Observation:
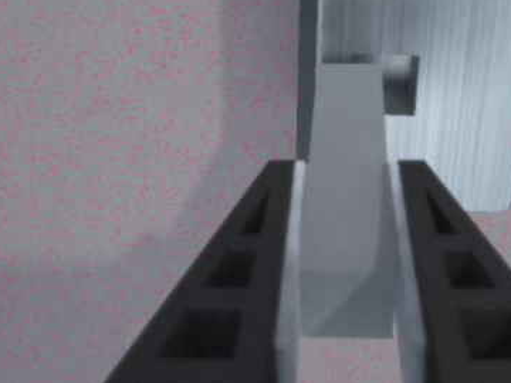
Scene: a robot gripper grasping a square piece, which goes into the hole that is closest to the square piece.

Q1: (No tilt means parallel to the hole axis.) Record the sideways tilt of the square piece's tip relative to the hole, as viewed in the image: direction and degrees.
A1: Right, 1.9°
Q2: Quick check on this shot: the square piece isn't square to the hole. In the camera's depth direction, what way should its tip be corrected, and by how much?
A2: Away from the camera, 7.4°
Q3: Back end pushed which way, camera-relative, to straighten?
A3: Toward the camera.
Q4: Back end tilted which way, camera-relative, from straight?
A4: Away from the camera.
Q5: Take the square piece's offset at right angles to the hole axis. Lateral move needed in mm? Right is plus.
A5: 7 mm
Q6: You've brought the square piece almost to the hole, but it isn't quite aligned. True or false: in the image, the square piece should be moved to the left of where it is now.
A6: False
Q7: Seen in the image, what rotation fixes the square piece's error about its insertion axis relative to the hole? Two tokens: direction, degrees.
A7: clockwise 2.7
